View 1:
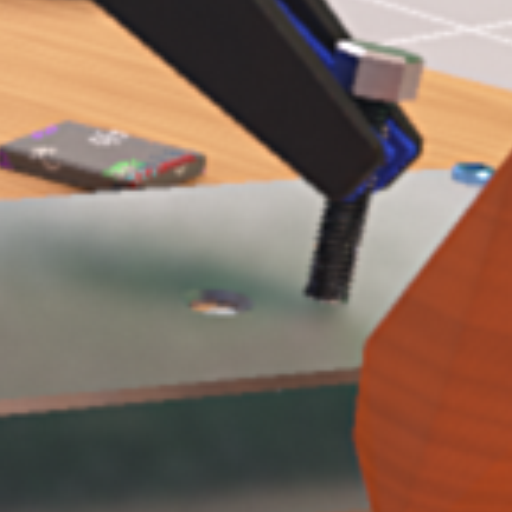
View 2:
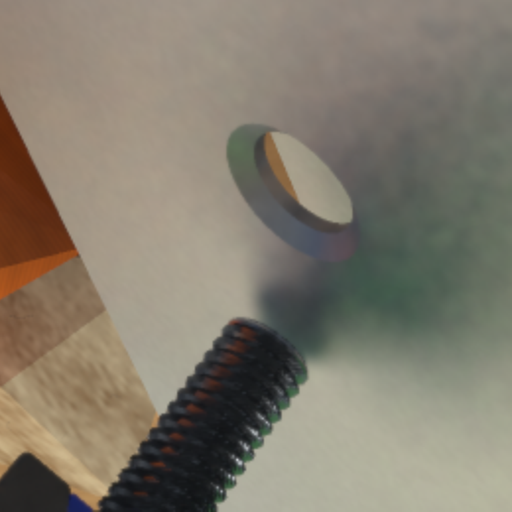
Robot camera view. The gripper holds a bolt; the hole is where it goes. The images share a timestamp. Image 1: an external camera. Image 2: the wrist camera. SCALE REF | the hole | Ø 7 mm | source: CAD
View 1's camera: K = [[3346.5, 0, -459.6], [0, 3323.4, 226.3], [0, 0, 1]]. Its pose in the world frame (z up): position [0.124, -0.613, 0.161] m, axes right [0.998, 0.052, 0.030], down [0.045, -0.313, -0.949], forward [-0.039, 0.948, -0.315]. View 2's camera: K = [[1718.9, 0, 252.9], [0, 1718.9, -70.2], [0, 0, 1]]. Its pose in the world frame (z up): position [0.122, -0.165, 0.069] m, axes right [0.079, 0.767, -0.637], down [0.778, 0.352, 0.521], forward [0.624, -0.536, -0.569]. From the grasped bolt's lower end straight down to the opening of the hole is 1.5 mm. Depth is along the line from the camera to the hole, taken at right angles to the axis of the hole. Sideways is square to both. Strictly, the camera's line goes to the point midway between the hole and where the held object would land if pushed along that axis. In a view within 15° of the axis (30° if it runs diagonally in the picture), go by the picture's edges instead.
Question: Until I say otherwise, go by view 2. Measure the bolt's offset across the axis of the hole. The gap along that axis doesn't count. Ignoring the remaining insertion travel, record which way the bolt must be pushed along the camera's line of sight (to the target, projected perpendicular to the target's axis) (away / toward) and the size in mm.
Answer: Toward, 12.3 mm

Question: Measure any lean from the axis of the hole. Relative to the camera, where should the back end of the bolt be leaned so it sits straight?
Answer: Toward the camera

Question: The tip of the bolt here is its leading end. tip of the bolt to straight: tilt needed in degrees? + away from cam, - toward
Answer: +4°

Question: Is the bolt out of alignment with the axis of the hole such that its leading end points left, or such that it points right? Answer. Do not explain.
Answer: left

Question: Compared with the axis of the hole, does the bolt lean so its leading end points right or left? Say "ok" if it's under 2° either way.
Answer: left
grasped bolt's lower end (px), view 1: (325, 298)
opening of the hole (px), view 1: (216, 301)
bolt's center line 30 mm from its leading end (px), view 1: (377, 69)
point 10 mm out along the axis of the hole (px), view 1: (223, 226)
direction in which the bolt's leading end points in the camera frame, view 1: [-0.16, 0.96, 0.23]
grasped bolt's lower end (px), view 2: (269, 347)
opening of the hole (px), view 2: (291, 193)
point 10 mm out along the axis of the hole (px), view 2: (172, 310)
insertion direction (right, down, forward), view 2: [0.64, -0.52, 0.57]
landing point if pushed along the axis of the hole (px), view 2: (285, 331)
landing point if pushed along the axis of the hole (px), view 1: (324, 310)
